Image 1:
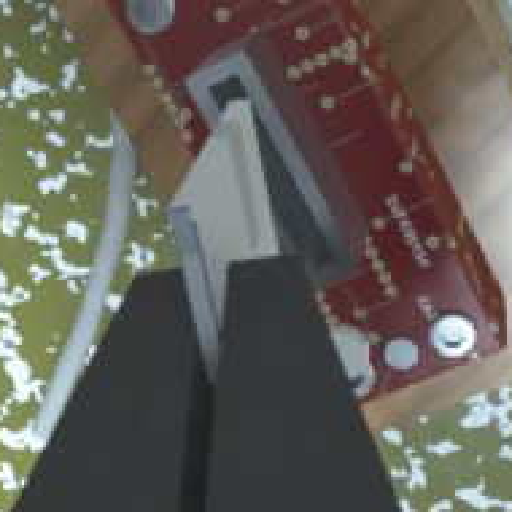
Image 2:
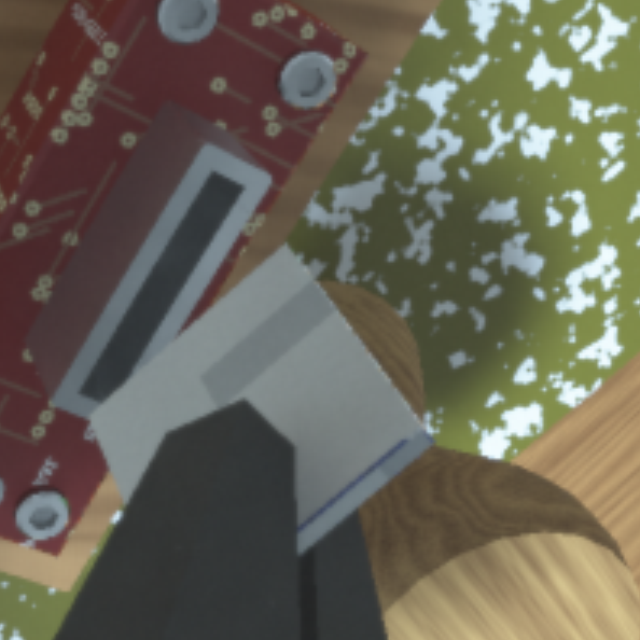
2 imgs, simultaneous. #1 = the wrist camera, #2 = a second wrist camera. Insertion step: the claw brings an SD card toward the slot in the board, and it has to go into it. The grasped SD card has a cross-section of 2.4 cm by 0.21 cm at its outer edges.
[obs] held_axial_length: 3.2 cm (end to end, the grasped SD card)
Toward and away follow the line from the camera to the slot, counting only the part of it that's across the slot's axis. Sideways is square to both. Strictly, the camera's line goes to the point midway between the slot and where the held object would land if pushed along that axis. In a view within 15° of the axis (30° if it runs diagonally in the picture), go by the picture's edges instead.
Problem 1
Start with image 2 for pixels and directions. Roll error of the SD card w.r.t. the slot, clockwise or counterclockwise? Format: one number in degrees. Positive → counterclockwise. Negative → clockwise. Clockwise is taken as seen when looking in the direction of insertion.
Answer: -18

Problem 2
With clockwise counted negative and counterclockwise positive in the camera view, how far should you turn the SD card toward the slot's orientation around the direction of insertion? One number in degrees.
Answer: +18°

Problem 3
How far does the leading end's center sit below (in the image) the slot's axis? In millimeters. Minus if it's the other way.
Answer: 0.0

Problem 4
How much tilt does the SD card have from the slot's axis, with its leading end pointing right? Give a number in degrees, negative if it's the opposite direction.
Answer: 1

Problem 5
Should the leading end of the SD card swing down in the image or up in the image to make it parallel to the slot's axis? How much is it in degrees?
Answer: Down, 2°
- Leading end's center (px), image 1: [259, 202]
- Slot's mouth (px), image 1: [273, 175]
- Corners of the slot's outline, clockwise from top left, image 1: [207, 87], [236, 73], [337, 261], [308, 274]
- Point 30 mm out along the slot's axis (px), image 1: [224, 270]
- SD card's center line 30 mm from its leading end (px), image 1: [211, 323]
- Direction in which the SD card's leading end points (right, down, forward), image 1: [0.11, -0.48, 0.87]
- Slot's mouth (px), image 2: [159, 291]
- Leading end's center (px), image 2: [191, 336]
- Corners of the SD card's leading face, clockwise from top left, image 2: [87, 415], [285, 242], [298, 256], [102, 427]
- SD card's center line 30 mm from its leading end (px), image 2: [297, 523]
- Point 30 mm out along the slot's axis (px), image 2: [259, 443]
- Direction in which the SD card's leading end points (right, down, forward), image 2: [-0.35, -0.59, 0.73]
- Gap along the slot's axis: 10.1 mm
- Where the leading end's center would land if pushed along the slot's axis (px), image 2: [161, 290]
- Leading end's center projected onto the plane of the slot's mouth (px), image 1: [274, 174]
